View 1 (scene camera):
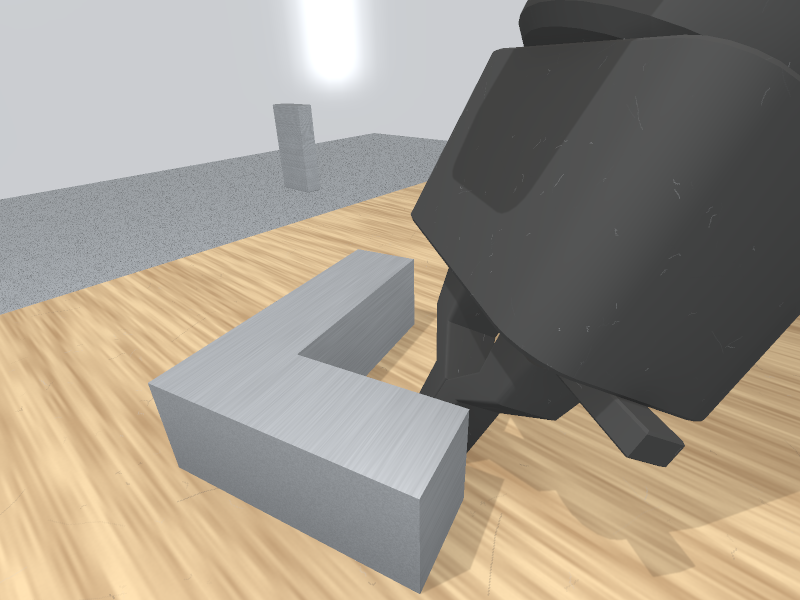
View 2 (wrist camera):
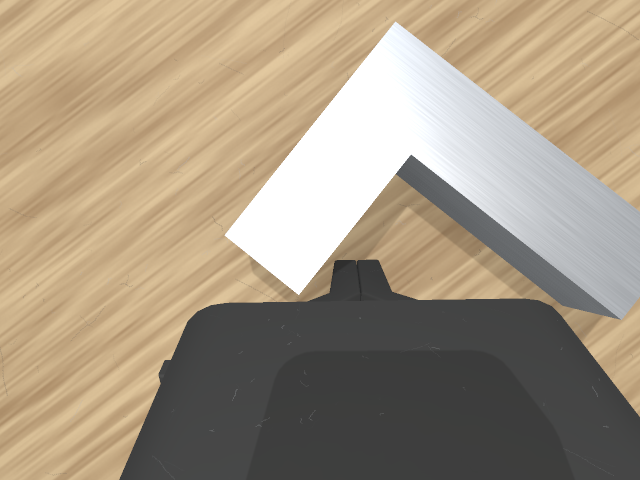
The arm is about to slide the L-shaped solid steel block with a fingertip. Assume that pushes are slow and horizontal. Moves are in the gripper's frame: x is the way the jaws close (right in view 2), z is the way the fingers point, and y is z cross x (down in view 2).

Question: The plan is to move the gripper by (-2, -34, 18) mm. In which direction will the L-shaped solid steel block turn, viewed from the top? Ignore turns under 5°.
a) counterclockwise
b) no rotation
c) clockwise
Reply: c
